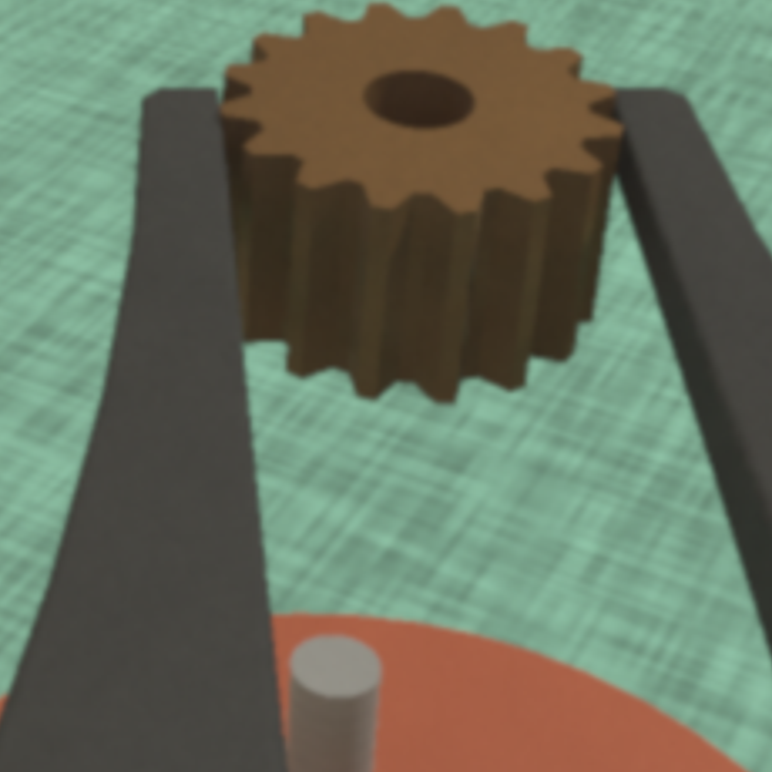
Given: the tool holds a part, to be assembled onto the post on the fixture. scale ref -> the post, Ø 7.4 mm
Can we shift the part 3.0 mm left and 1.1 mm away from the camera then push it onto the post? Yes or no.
No. Swing the part's top 4° away from the camera, pivoting on its leading end. Then make that move, and push it straight on.
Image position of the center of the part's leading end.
(402, 283)
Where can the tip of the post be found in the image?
(335, 665)
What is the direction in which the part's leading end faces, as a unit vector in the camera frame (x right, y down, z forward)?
[0.01, 0.85, 0.53]
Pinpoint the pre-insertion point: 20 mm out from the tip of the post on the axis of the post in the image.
(349, 466)
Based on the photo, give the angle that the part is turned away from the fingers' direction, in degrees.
93°
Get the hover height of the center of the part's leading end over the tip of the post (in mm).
37.6 mm
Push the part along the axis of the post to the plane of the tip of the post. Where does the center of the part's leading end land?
(371, 679)
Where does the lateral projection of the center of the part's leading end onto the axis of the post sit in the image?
(362, 272)
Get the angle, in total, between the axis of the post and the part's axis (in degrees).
4°
